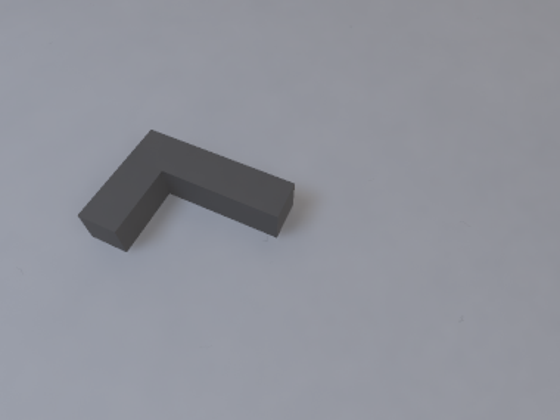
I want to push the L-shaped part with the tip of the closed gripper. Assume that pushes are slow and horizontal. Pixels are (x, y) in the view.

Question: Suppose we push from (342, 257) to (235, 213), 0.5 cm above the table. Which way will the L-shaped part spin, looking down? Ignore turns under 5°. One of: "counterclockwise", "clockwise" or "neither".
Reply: neither
